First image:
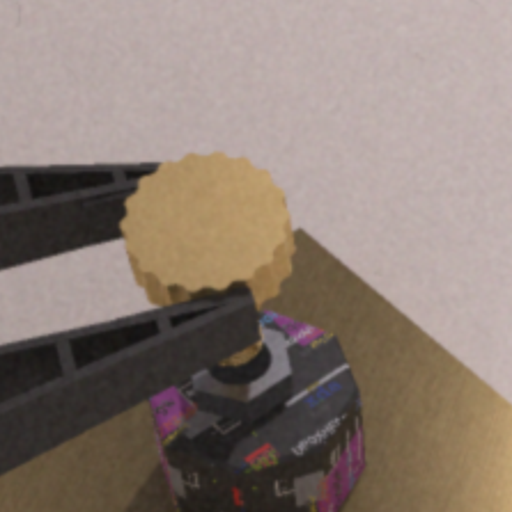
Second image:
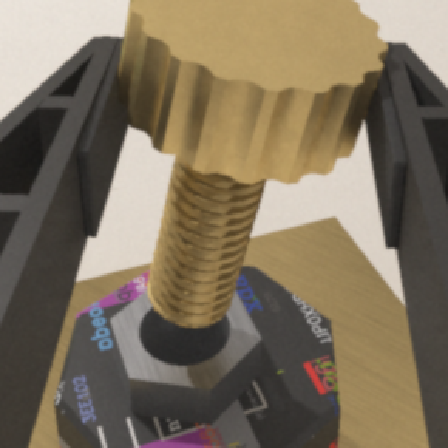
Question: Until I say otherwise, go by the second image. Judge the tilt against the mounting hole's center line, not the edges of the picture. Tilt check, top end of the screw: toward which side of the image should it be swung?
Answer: Left

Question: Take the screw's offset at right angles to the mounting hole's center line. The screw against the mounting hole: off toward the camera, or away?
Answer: toward the camera

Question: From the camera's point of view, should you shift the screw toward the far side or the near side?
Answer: The far side

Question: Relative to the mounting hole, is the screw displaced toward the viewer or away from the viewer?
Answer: Toward the viewer

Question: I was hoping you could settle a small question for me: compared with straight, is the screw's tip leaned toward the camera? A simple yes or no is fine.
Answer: No

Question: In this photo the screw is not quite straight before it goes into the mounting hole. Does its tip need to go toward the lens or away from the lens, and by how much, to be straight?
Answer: Toward the lens, 5°

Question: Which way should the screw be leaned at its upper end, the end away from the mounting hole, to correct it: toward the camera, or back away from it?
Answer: Back away from it

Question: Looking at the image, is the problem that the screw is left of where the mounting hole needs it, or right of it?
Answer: It's right of it.
